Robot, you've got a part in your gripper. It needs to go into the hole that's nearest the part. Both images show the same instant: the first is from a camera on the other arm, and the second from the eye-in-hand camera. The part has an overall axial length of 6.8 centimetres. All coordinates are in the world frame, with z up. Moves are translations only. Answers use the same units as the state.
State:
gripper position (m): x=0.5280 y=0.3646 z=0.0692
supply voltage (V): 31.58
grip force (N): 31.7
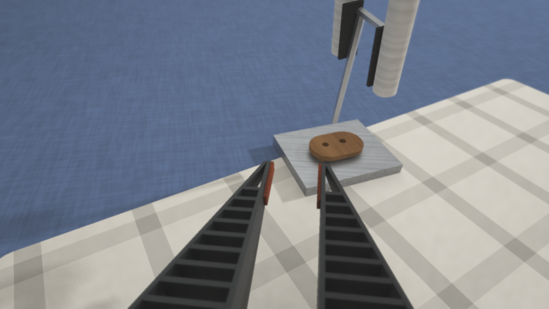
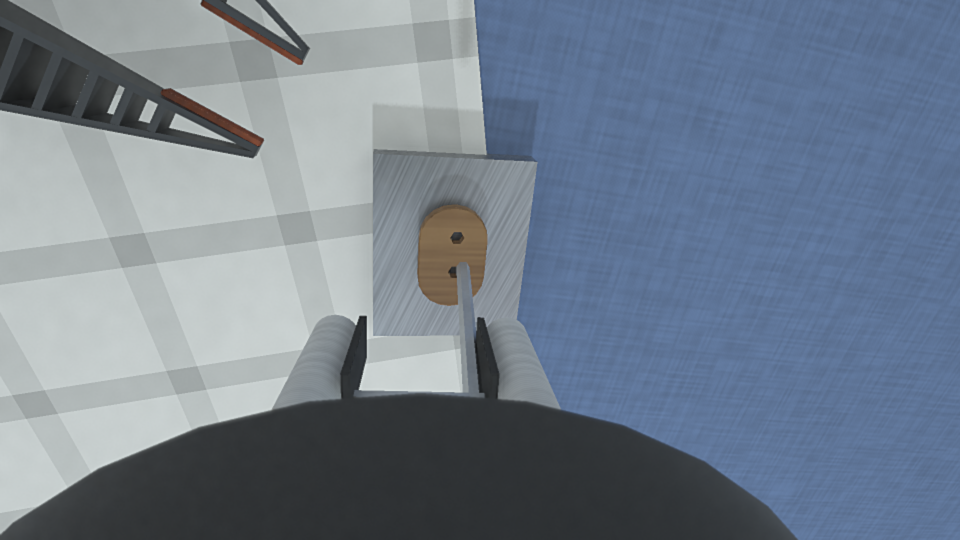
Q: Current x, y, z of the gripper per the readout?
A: x=0.5280 y=0.3646 z=0.0692

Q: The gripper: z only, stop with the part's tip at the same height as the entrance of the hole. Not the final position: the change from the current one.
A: x=0.0000 y=0.0000 z=-0.0165

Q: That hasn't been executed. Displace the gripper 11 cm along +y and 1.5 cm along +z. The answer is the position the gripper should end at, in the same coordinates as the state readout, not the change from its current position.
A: x=0.5280 y=0.4746 z=0.0842
